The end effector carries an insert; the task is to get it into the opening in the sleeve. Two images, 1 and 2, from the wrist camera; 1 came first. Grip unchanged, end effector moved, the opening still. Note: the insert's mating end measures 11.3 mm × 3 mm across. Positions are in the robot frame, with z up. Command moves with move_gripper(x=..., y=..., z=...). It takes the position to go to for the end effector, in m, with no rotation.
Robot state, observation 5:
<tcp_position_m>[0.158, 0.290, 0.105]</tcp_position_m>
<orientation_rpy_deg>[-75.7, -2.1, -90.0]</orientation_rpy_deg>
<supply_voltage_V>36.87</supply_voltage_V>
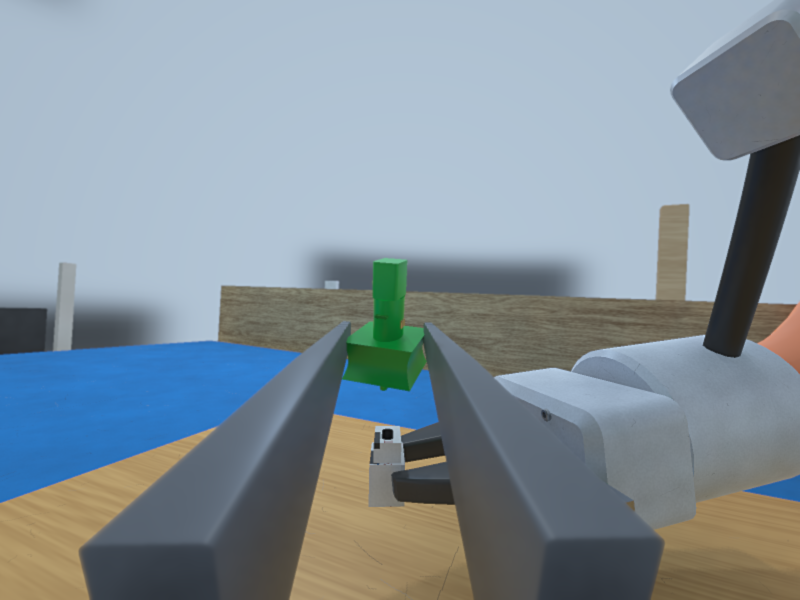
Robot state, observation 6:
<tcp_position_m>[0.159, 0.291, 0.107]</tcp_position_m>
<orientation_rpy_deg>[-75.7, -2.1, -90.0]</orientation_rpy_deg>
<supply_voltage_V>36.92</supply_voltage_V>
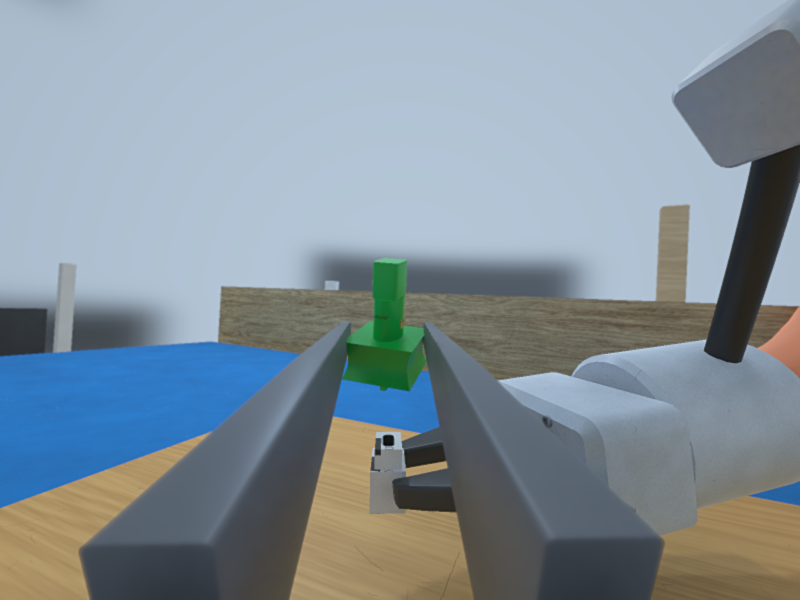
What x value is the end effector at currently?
0.159
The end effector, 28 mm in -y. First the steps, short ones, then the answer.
Now at [0.159, 0.291, 0.107]
Move by [0.000, -0.028, 0.000]
x: 0.159 + 0.000 = 0.159
y: 0.291 - 0.028 = 0.263
z: 0.107 + 0.000 = 0.107
Answer: move_gripper(x=0.159, y=0.263, z=0.107)
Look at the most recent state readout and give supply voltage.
36.92 V
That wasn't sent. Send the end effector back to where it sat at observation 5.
move_gripper(x=0.158, y=0.290, z=0.105)
